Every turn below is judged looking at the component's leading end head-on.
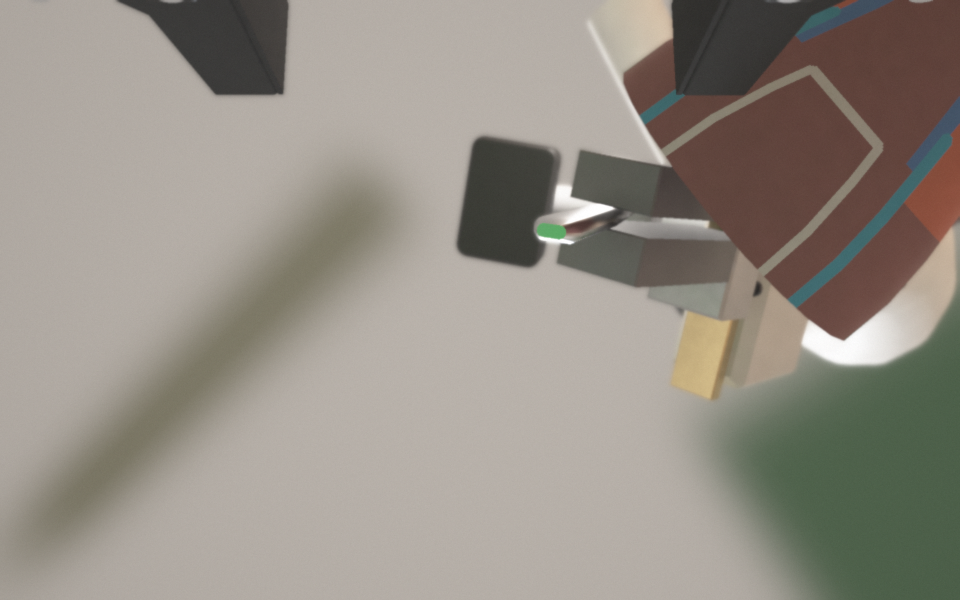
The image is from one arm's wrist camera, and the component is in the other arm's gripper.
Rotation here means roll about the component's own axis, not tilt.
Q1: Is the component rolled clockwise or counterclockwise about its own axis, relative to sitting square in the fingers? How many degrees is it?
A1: 5° counterclockwise
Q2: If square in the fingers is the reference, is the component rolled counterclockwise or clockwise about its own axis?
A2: counterclockwise
